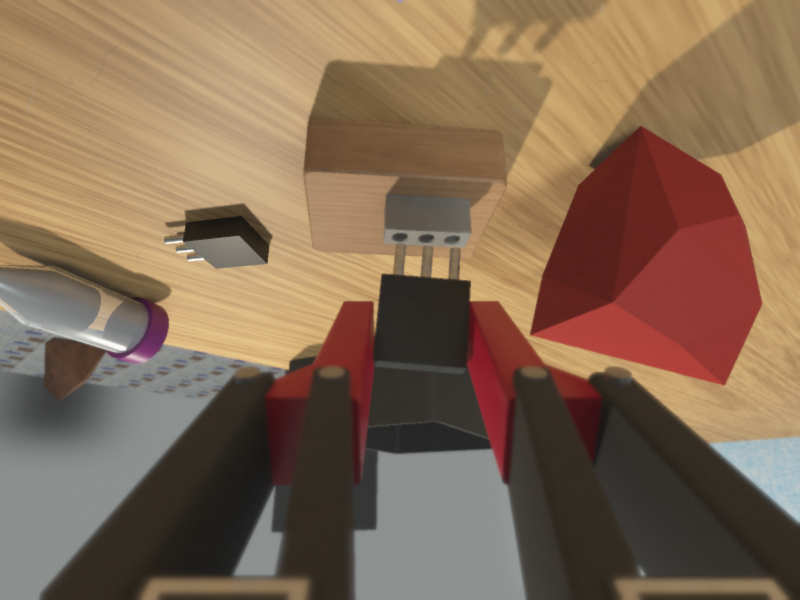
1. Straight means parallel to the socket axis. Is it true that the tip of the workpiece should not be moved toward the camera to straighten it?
Yes

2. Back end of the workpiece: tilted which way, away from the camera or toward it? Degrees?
Away from the camera, 3°

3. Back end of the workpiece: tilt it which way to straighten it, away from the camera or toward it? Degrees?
Toward the camera, 3°

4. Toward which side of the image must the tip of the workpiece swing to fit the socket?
Left

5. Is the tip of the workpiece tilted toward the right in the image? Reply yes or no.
yes

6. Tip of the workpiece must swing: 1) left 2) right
1

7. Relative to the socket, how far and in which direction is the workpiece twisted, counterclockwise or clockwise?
It's twisted 6° counterclockwise.

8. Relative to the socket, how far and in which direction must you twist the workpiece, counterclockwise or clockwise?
Twist it 6° clockwise.

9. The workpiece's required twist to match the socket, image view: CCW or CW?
CW

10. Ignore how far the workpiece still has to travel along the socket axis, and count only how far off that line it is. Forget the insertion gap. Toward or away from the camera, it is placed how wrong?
Too much toward the camera
